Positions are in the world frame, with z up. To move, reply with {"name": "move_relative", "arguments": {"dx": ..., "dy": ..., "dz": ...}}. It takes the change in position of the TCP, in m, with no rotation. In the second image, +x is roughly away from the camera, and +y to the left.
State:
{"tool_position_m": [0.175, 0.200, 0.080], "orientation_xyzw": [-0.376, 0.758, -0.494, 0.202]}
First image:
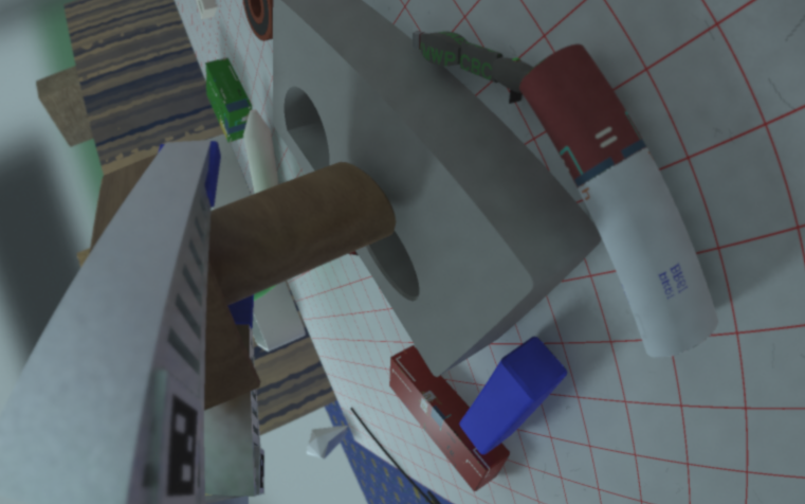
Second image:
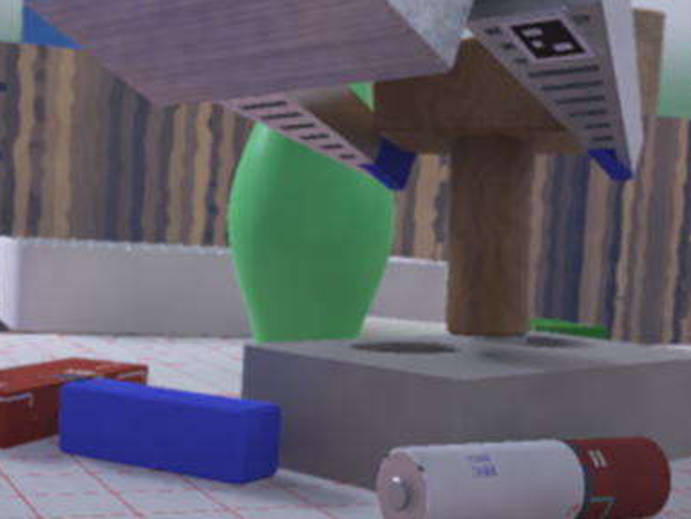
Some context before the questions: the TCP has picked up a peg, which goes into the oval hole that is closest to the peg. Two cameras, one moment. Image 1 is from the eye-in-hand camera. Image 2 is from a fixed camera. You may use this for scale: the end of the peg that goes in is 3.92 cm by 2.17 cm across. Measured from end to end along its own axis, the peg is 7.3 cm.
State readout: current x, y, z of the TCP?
[0.175, 0.200, 0.080]
